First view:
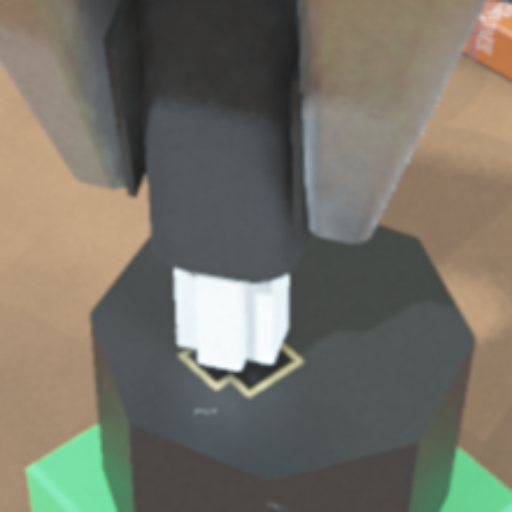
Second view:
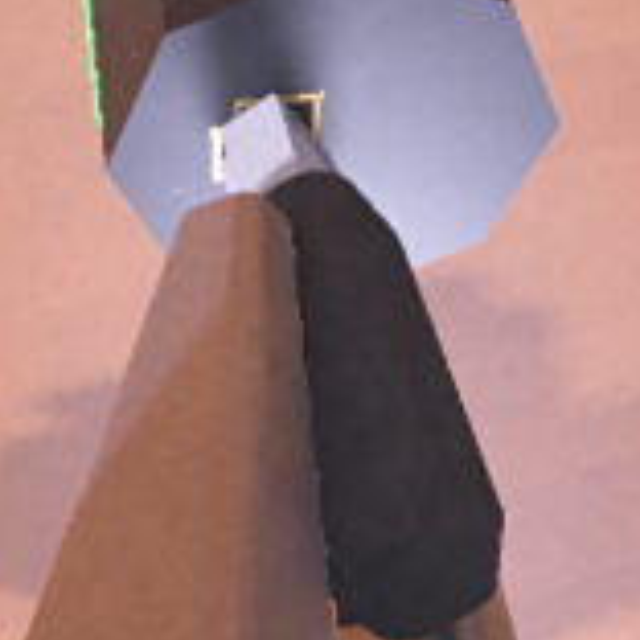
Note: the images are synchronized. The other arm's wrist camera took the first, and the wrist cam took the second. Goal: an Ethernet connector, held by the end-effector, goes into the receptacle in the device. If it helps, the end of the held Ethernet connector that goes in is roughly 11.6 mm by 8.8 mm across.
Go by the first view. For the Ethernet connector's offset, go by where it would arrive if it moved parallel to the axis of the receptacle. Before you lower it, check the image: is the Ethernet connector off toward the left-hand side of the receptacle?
Yes
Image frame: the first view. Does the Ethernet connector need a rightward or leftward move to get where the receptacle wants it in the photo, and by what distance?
Rightward, 0.7 mm
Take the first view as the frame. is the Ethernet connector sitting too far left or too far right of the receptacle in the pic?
too far left
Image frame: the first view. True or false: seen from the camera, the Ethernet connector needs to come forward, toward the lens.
True
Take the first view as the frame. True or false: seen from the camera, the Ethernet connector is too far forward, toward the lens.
False
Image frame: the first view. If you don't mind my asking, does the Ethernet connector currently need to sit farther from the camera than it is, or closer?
closer
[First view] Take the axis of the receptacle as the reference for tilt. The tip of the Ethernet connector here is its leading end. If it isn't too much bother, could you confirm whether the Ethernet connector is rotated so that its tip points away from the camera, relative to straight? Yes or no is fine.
No
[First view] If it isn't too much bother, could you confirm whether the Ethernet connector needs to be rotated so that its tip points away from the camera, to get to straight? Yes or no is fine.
Yes
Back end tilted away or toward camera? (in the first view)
away
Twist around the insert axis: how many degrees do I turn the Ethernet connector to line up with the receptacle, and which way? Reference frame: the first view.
33°, clockwise
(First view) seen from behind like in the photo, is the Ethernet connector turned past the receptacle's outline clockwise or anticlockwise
anticlockwise
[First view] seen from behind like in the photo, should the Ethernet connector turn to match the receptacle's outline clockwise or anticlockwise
clockwise
